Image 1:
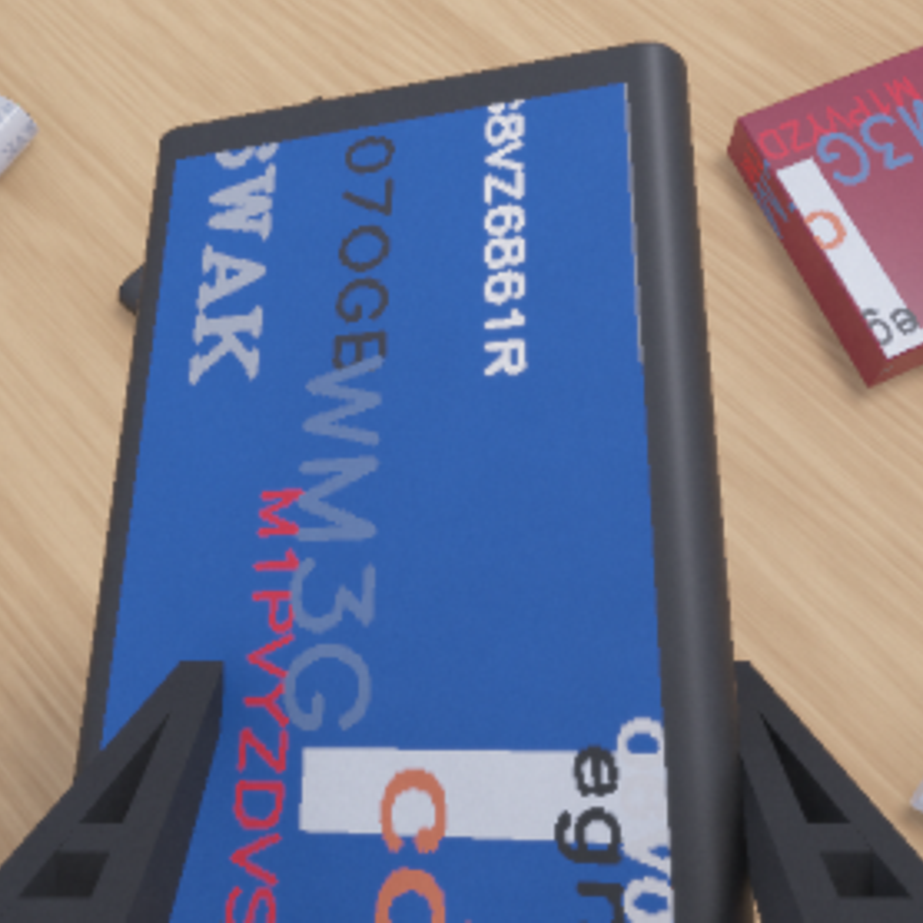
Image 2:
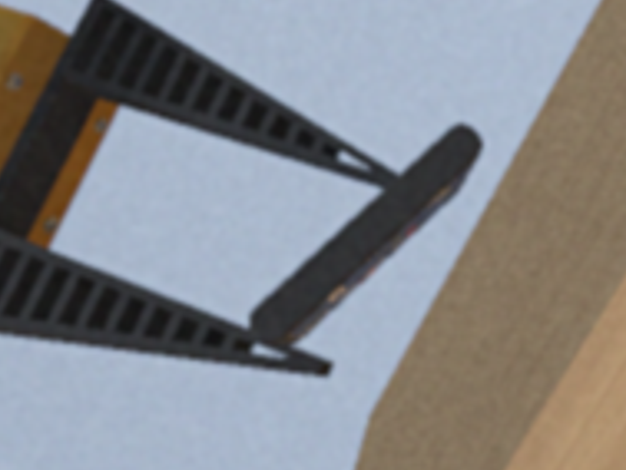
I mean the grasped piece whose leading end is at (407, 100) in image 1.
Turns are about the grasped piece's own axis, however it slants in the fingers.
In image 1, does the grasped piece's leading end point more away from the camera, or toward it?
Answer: Away
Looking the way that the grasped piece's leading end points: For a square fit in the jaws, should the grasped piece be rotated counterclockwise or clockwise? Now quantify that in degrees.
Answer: 25° clockwise
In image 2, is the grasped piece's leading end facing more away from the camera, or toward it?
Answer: Toward
